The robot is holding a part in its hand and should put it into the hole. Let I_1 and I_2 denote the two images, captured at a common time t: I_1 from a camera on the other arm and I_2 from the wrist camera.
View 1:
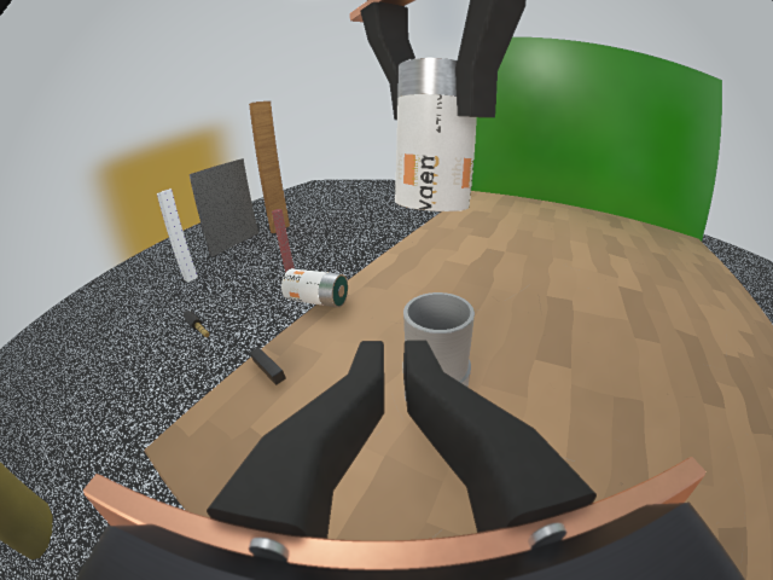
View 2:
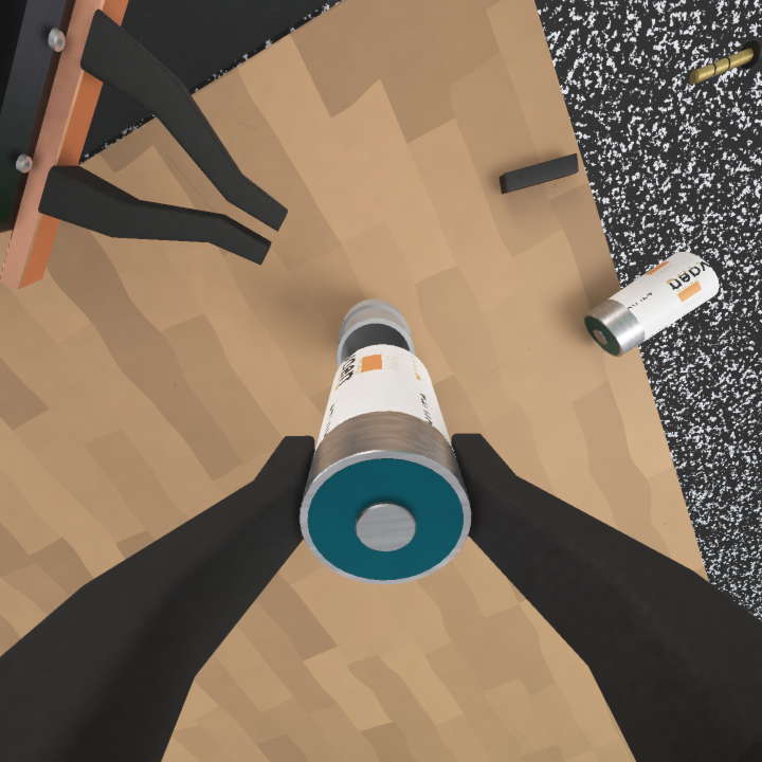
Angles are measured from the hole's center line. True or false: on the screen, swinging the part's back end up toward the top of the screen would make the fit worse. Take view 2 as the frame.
False

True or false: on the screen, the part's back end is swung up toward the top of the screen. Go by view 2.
False

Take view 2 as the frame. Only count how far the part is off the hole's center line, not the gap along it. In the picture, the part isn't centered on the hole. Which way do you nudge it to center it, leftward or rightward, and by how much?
Leftward, 1.4 mm

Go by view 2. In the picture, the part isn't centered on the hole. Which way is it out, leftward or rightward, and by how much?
Rightward, 1.4 mm

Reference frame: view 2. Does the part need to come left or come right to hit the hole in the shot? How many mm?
Left, 1.4 mm

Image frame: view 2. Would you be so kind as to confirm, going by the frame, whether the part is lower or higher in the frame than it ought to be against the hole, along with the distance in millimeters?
Higher, 3.5 mm

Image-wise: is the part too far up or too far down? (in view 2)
Too far up
